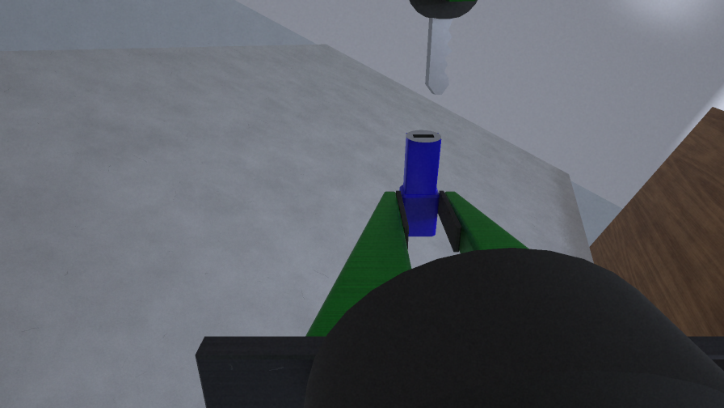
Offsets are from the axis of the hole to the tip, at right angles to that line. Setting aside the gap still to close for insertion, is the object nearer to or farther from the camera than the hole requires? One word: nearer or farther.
nearer
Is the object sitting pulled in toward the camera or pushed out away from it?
Pulled in toward the camera, 15.8 mm.
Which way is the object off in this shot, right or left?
It's off to the right.
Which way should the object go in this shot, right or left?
It should go left.
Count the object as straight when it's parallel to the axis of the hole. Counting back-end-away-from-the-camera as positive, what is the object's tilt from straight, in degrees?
5 degrees
